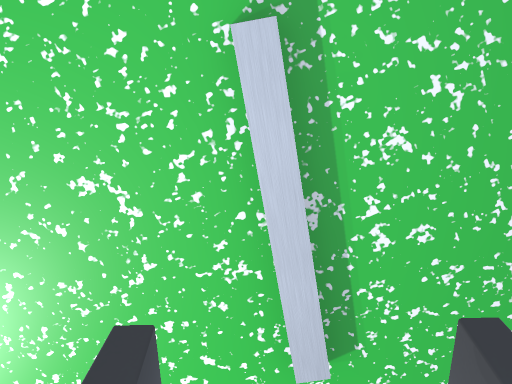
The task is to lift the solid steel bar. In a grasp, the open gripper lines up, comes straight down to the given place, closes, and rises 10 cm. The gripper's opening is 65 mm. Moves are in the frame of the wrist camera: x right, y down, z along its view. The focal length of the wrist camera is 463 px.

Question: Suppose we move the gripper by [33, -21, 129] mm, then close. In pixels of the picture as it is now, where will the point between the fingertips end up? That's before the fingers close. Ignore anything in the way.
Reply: [344, 224]

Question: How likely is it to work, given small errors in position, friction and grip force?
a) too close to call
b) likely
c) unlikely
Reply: c

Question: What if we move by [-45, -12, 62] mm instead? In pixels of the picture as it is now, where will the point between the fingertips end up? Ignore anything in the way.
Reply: [160, 262]

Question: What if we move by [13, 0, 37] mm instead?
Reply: [336, 315]

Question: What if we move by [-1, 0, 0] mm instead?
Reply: [299, 360]
